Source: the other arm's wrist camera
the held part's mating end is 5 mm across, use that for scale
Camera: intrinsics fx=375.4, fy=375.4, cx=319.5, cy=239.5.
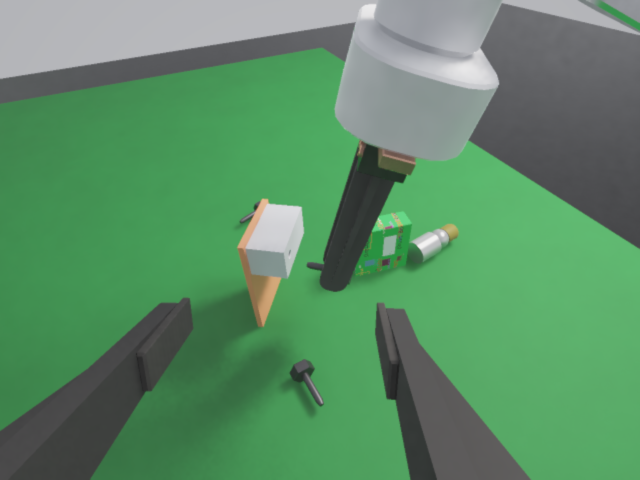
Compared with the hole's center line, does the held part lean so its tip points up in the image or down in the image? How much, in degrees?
4.1 degrees up
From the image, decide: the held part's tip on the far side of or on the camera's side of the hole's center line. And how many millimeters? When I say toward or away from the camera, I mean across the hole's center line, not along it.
Can't tell exactly from this view: probably between 3 mm to the camera's side and 9 mm to the far side. I'd look again from closer, or from another side.
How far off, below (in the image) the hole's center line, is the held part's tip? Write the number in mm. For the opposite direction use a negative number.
6
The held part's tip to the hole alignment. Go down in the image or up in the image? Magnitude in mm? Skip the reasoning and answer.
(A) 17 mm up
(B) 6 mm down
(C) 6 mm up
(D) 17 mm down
C
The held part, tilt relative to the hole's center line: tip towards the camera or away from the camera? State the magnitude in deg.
Hard to tell from this view: probably between 0.0 degrees and 33.0 degrees away. I'd look again from closer, or from another side.
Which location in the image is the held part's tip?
(307, 264)
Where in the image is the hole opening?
(289, 254)
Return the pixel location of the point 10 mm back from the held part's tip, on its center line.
(321, 267)
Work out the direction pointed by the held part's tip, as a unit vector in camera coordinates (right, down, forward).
[-0.96, -0.17, 0.24]
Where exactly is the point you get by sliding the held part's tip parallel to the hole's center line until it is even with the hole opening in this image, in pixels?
(291, 262)
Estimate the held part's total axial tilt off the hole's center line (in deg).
5.7
